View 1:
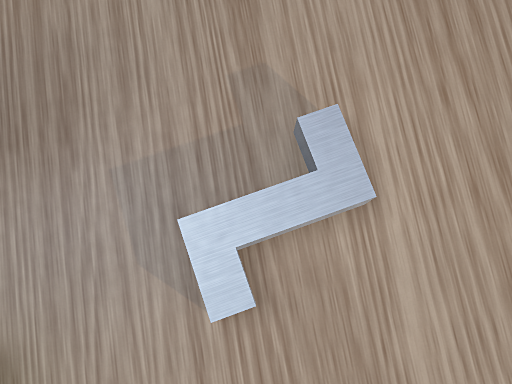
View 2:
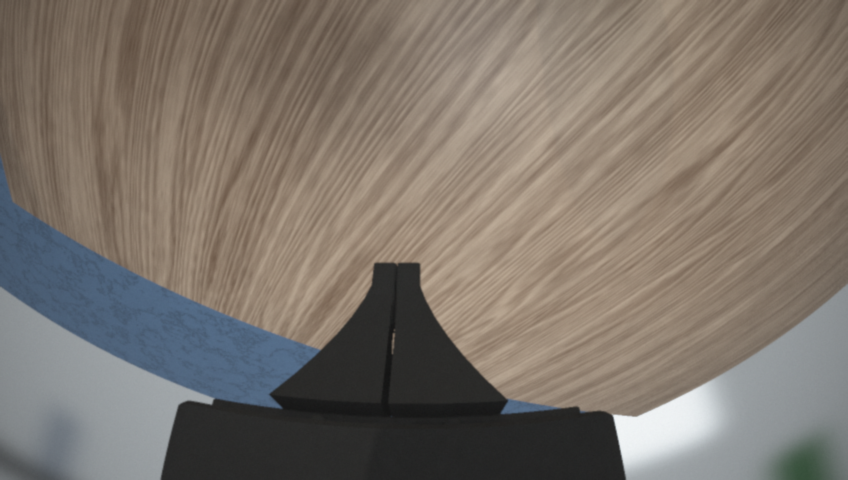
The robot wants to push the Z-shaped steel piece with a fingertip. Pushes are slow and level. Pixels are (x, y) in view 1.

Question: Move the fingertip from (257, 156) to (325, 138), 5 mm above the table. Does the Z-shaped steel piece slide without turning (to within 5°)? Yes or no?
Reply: No
